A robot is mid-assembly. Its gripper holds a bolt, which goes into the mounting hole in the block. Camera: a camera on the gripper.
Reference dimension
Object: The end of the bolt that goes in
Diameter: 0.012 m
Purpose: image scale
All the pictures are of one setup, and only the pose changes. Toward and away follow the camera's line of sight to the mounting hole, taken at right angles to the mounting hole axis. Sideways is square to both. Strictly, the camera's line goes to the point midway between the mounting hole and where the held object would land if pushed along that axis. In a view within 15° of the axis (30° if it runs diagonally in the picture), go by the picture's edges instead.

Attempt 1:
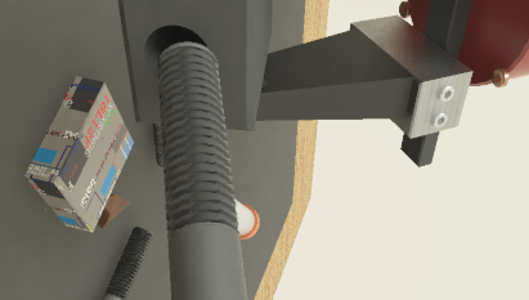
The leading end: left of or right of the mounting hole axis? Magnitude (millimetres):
right, 2.2 mm
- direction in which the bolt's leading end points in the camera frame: [-0.15, -0.86, 0.49]

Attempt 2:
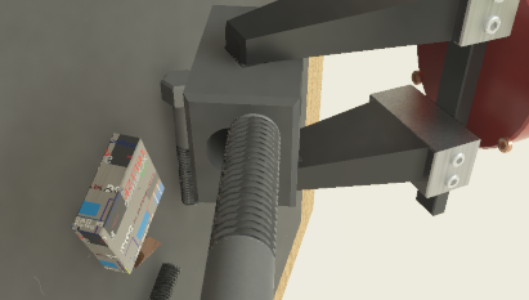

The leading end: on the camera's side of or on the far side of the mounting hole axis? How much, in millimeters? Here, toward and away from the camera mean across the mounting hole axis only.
camera's side, 8.2 mm

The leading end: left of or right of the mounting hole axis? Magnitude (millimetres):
right, 3.9 mm
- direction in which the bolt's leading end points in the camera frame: [0.01, -0.66, 0.75]

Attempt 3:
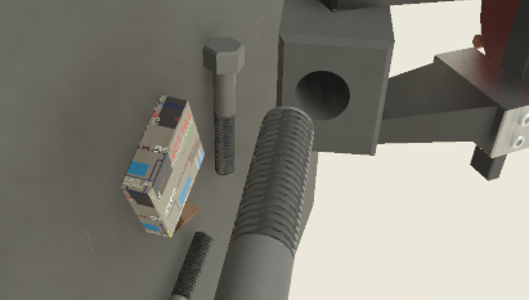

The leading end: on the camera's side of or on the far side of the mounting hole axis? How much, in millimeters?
camera's side, 0.3 mm

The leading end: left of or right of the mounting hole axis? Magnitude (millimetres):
left, 7.2 mm
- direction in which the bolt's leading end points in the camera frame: [0.11, -0.69, 0.72]

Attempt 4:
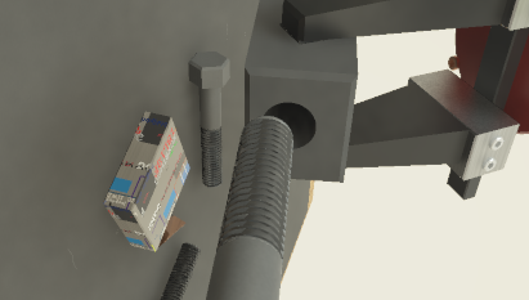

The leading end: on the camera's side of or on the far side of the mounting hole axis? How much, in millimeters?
camera's side, 4.0 mm

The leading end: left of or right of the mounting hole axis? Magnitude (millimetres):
left, 4.6 mm
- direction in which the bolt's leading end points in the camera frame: [0.05, -0.65, 0.76]
